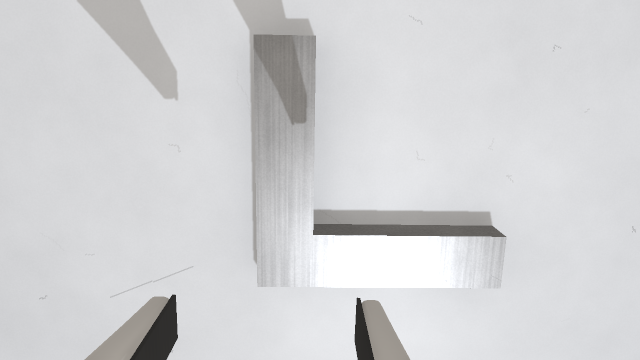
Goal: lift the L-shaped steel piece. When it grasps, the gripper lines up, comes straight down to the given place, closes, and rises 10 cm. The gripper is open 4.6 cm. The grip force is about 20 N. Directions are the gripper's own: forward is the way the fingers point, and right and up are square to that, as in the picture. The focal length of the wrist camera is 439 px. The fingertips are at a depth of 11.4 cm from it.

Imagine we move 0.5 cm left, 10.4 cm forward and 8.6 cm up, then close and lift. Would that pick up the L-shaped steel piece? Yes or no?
No

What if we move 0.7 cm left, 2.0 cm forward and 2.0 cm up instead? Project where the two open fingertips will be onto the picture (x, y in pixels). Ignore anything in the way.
(170, 218) and (328, 222)

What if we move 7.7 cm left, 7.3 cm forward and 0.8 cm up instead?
(40, 203) and (153, 205)

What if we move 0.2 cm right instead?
(185, 316) and (363, 319)

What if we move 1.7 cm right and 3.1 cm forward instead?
(257, 267) and (397, 270)
